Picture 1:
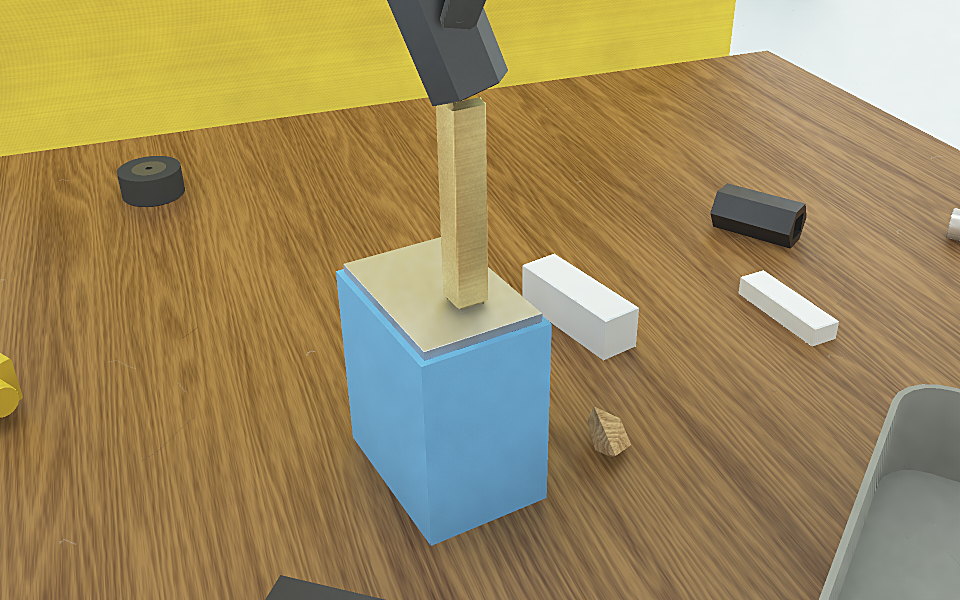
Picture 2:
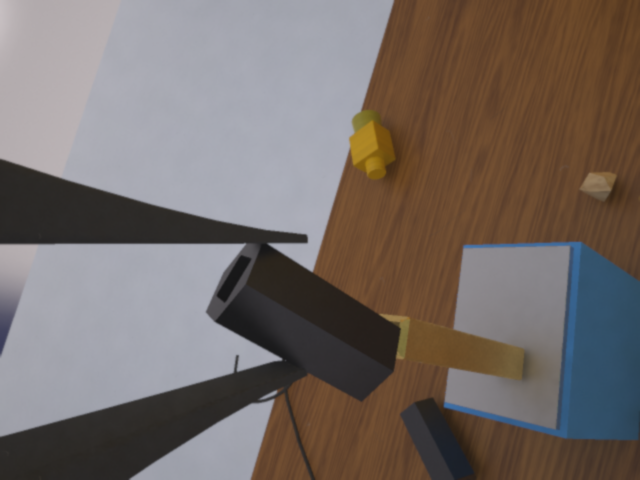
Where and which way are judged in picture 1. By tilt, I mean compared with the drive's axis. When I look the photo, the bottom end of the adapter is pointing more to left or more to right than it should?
right
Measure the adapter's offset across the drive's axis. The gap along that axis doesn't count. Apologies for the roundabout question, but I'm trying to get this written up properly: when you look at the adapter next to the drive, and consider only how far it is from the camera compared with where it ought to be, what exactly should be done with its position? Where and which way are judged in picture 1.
Move it farther from the camera
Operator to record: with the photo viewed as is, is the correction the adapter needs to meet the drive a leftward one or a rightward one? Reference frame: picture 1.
Leftward
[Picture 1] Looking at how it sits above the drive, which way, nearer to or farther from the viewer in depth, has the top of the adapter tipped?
Away from the viewer
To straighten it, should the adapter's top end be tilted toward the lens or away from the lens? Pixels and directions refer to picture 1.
Toward the lens, 9 degrees.
